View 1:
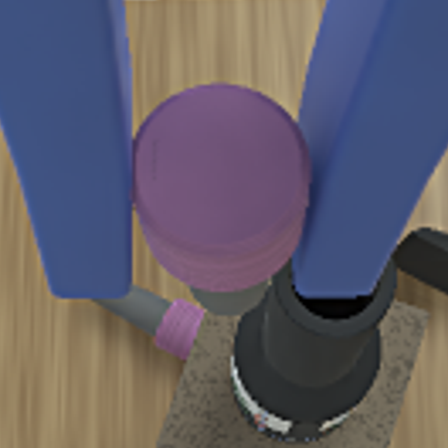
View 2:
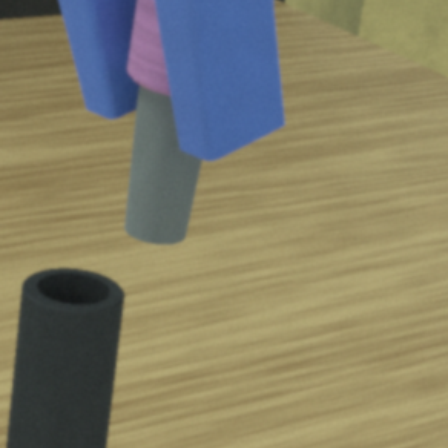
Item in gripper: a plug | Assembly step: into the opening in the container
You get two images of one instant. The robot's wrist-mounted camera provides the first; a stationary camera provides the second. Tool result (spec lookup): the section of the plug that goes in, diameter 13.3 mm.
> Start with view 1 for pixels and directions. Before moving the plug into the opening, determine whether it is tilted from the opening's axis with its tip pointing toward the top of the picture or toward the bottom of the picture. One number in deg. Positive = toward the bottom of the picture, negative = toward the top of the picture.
-1
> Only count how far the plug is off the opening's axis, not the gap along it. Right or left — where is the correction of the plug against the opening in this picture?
Right
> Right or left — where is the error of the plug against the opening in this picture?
Left
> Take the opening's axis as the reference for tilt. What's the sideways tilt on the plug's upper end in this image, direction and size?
Left, 2°
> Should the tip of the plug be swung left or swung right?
It should be swung left.
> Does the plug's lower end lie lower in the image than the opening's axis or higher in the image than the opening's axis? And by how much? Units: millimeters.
4 mm lower
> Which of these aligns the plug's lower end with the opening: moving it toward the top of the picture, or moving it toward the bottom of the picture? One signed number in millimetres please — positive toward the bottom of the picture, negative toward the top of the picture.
-4
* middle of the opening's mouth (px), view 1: (335, 276)
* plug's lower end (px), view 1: (228, 276)
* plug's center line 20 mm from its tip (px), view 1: (224, 236)
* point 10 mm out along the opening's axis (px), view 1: (342, 258)
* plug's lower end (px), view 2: (155, 231)
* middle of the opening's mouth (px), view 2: (73, 288)
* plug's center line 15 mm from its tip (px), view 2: (167, 155)
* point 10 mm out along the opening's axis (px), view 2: (78, 240)
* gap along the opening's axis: 18 mm
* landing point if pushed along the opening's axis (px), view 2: (143, 321)
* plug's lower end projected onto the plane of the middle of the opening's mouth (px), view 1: (227, 307)
